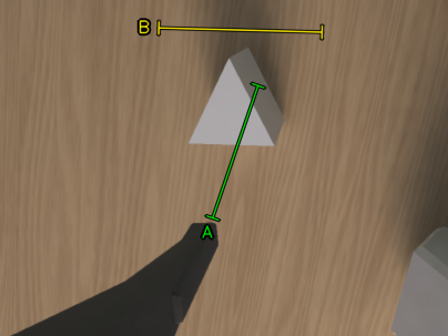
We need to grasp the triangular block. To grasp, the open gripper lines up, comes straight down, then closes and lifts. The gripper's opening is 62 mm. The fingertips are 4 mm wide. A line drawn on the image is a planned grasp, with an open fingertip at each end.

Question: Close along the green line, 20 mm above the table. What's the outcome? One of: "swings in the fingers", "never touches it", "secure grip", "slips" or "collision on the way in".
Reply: collision on the way in
